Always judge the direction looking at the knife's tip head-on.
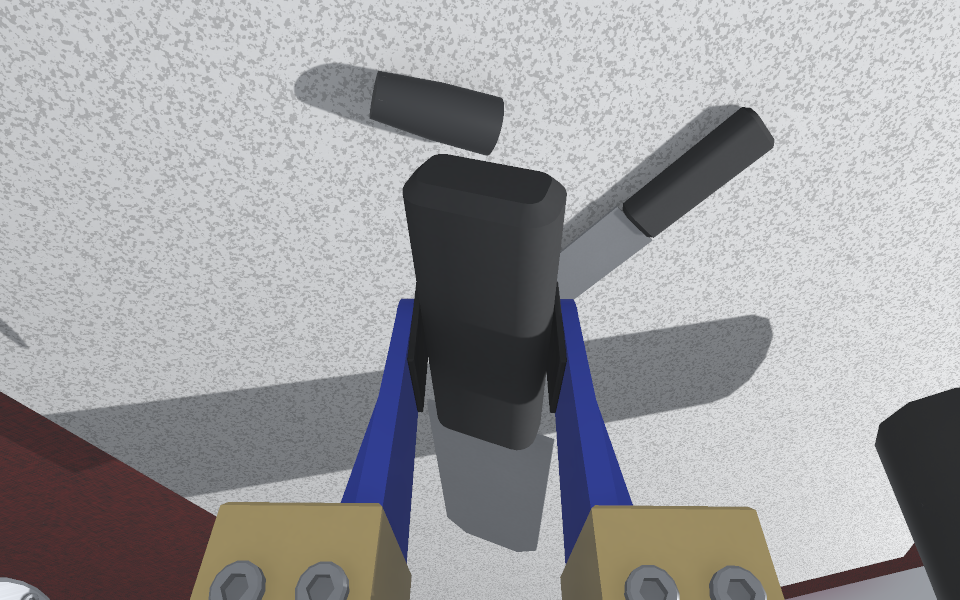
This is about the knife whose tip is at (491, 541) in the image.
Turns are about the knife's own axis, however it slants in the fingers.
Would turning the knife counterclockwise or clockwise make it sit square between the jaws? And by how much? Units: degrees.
20° clockwise
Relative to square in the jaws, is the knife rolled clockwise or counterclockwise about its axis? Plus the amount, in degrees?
20° counterclockwise
